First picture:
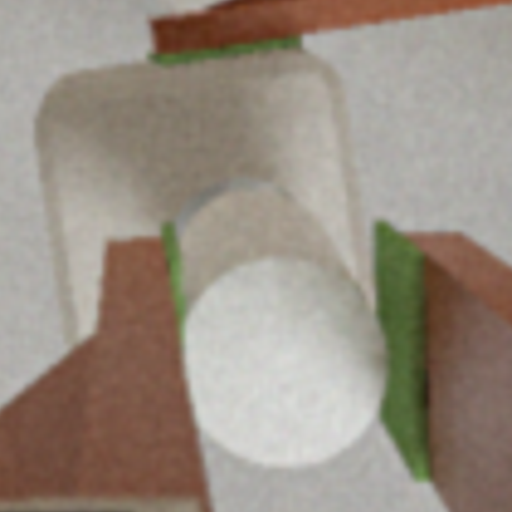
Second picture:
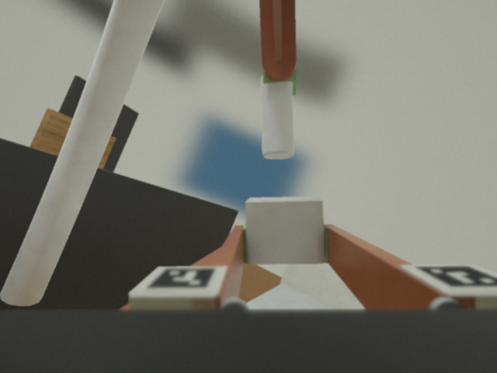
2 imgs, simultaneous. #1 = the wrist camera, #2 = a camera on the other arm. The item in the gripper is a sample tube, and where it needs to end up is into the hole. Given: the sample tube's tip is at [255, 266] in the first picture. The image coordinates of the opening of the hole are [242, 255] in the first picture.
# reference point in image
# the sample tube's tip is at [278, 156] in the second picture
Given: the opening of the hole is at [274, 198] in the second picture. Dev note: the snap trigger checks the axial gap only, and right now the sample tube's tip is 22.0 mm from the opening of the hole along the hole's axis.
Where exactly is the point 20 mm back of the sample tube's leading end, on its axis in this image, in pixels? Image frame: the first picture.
[266, 304]
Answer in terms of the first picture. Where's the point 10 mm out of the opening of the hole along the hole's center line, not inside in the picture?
[249, 270]
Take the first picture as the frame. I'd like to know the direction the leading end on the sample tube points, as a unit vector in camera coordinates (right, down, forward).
[0.09, 0.00, 1.00]
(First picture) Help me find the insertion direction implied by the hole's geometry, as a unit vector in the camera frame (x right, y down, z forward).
[0.06, 0.00, 1.00]
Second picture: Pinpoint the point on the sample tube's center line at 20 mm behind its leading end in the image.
[277, 119]
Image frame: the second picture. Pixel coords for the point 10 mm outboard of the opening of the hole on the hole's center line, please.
[274, 179]
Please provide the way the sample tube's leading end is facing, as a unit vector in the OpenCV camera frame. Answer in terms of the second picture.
[0.01, 0.99, -0.11]
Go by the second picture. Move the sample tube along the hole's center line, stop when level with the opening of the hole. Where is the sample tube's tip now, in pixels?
[279, 198]
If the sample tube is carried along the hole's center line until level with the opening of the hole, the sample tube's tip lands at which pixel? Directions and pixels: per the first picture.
[240, 233]
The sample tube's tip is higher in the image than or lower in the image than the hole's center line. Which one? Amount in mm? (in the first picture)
3 mm higher
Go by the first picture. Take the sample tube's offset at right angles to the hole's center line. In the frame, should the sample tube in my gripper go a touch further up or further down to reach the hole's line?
down
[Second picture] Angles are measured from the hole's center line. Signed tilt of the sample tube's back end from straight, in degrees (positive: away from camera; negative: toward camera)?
+2°
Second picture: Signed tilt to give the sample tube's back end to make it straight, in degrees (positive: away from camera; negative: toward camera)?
-2°
